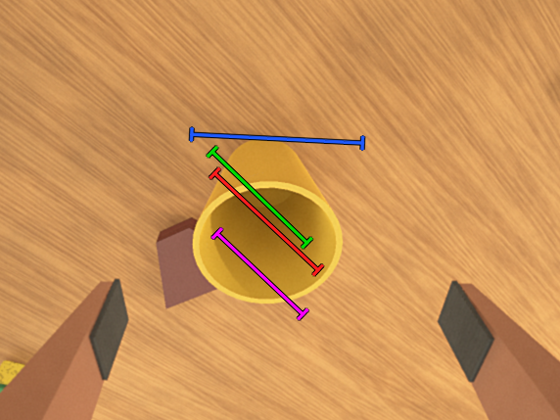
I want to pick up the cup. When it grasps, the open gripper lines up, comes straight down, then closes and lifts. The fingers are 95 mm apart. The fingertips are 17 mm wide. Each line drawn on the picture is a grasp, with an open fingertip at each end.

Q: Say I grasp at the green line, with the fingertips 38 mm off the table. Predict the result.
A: It's held firmly, and lifts cleanly.
